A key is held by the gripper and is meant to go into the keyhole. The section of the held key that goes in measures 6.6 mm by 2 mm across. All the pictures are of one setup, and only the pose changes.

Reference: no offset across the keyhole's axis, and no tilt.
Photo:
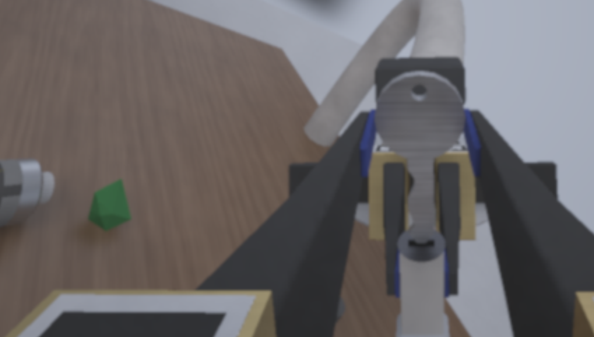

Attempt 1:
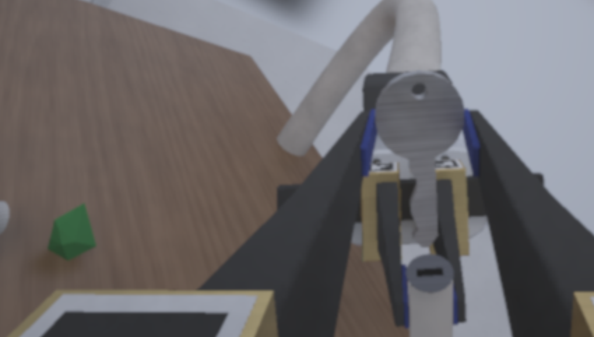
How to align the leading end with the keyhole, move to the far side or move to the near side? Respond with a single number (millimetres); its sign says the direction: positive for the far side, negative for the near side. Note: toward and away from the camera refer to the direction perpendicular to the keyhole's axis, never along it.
0.2
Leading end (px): (425, 244)
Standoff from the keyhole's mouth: 8.5 mm

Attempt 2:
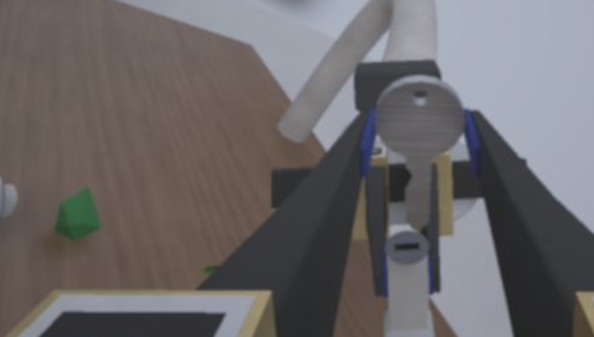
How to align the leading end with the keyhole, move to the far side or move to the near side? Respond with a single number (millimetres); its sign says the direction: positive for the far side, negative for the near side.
1.5
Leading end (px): (416, 226)
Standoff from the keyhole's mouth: 7.8 mm

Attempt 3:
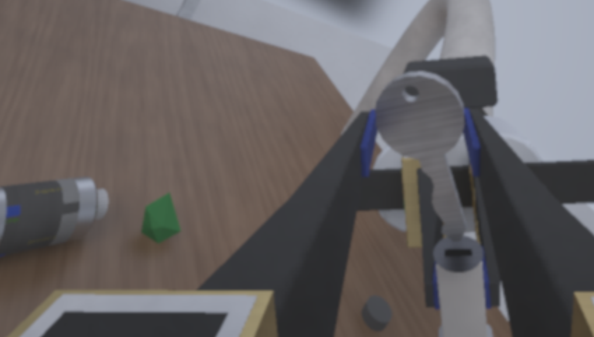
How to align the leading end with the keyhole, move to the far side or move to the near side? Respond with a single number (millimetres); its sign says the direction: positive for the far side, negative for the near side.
-3.1
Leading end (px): (457, 238)
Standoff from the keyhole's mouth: 1.6 mm

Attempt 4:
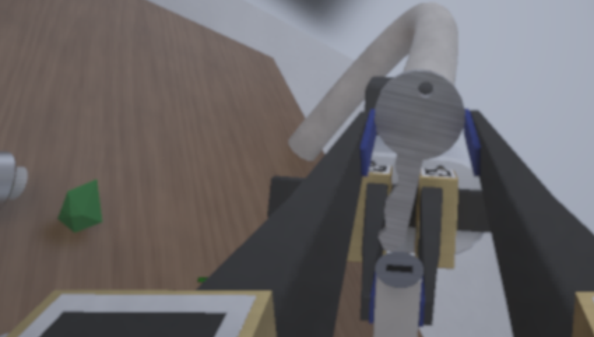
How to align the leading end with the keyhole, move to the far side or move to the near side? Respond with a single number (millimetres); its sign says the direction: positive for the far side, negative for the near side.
2.7
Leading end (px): (388, 248)
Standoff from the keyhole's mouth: 7.7 mm

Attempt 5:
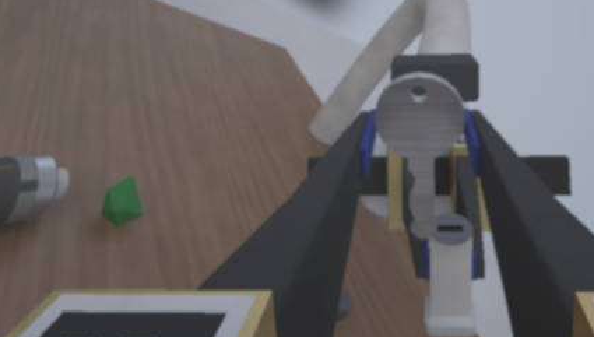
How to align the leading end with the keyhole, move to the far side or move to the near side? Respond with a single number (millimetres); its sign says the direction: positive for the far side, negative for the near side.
3.6
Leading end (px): (422, 236)
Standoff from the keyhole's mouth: 0.2 mm

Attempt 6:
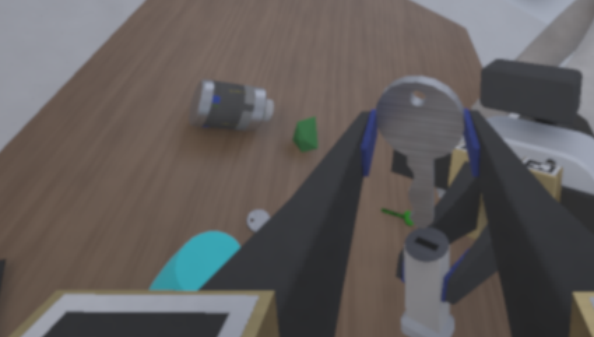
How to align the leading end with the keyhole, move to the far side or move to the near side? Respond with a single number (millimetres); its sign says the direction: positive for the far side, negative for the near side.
0.6
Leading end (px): (421, 225)
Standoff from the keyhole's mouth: 6.7 mm

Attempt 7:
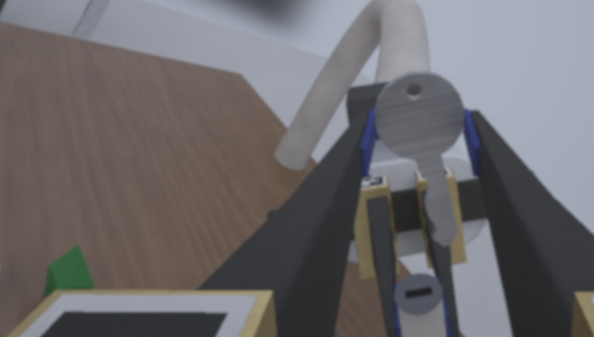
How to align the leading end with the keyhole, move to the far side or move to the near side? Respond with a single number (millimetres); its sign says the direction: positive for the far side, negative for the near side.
-1.7
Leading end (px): (446, 243)
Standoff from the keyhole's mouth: 12.3 mm
